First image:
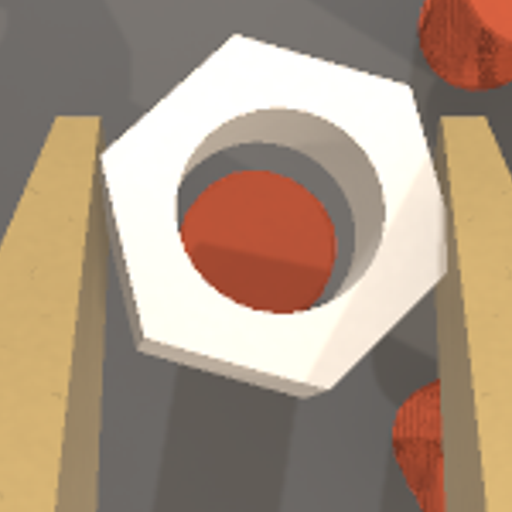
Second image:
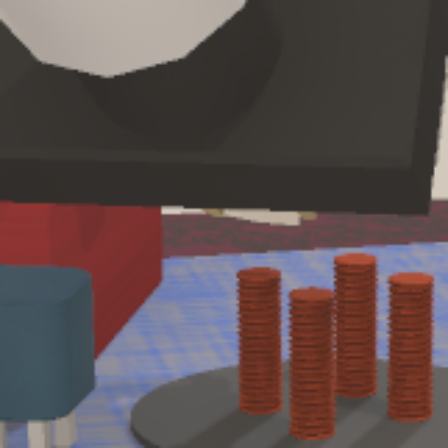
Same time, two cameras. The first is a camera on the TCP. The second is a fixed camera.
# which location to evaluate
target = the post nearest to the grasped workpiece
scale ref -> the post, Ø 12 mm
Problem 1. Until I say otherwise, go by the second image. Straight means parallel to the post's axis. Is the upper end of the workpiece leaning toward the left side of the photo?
No

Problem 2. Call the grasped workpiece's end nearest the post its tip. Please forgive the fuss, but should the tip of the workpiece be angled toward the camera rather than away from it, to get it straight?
No

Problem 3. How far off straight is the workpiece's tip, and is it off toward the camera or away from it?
7°, toward the camera

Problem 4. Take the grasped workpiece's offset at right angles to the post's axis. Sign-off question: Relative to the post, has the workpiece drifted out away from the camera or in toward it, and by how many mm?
Out away from the camera, 1 mm

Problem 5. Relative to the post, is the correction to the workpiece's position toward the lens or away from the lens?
Toward the lens

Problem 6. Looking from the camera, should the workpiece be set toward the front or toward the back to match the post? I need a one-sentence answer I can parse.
It should be set toward the front.

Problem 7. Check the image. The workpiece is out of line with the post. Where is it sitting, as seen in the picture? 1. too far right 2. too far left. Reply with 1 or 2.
1

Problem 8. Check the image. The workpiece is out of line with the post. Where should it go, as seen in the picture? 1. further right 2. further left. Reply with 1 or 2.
2
